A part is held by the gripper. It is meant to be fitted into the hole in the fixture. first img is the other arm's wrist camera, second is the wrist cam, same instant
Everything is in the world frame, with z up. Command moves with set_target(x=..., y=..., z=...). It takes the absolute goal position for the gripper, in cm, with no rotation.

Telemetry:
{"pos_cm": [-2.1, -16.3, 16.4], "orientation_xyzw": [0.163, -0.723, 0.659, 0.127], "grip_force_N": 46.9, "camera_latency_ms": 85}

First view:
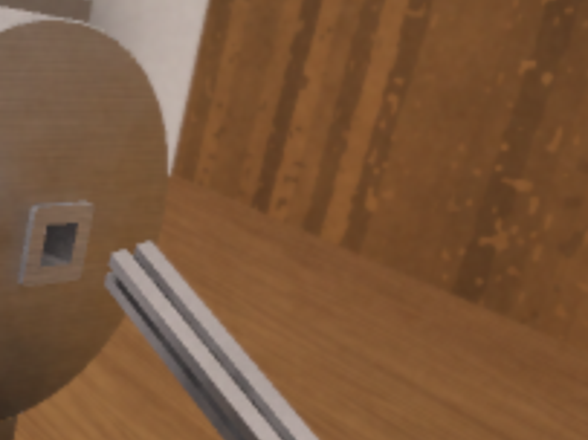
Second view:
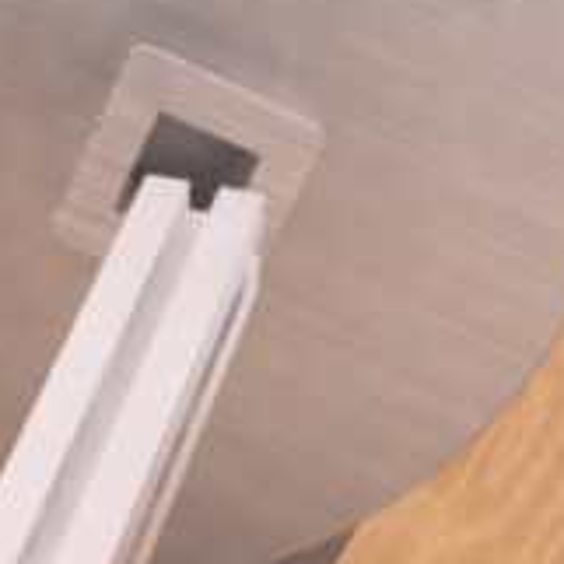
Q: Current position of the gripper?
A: [-2.1, -16.3, 16.4]

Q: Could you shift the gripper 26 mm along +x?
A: set_target(x=0.5, y=-16.3, z=16.4)

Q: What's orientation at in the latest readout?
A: [0.163, -0.723, 0.659, 0.127]
